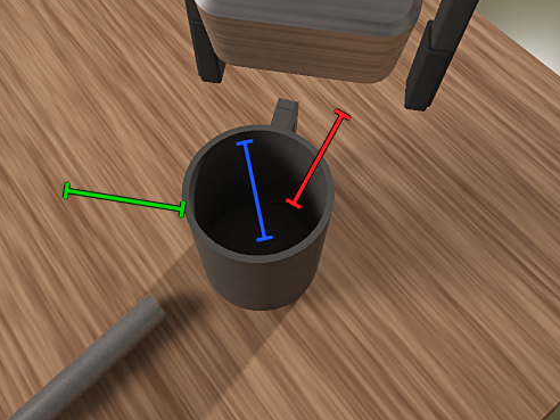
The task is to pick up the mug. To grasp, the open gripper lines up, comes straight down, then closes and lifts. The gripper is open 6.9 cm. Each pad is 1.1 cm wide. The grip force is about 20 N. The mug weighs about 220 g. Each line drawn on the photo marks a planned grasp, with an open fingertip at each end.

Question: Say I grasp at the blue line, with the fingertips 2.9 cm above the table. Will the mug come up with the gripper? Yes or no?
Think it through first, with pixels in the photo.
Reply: Open fingertips: (244, 142) and (264, 238)
Way in: clear.
The fingers overlap it by 6.8 cm from their tips.
Width at the pads: 0.4 cm
Once gripped, the pads press on it head-on.
Weight: about 220 g
Center of mass: (262, 219), 3.0 cm horizontally from the middle of where it's gripped
The pads can hold that.
Answer: Yes
